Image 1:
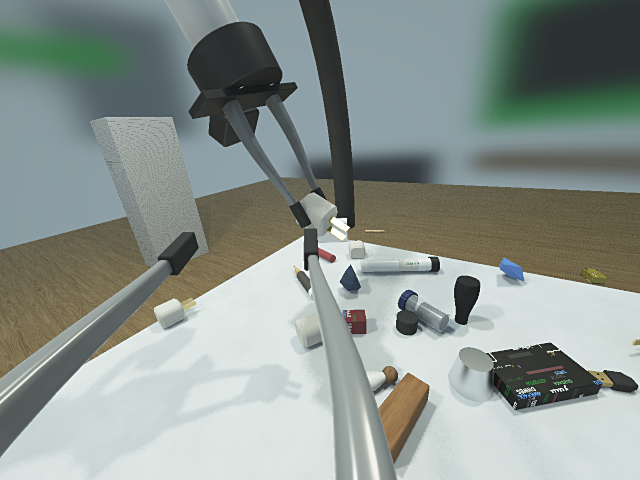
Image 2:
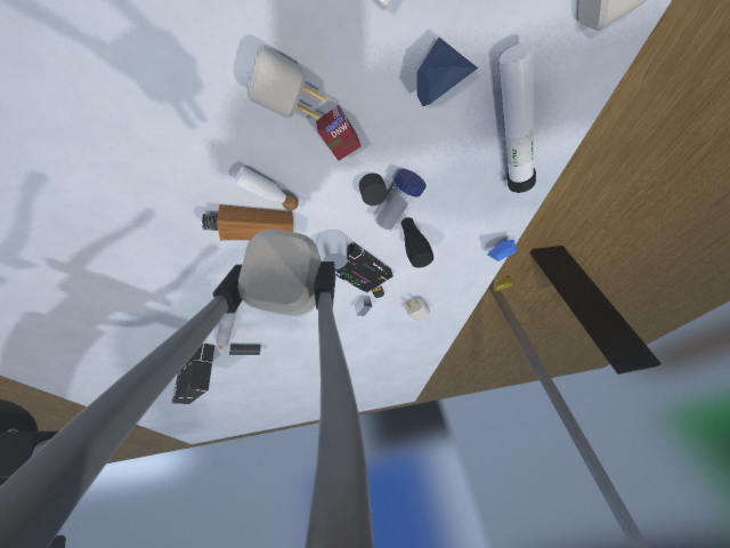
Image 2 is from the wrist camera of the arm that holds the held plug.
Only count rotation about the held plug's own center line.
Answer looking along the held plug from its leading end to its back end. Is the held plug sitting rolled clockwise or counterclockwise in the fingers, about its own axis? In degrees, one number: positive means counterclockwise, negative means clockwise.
10
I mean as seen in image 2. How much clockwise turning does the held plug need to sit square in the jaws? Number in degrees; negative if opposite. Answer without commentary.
-10
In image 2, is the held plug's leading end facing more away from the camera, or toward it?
away
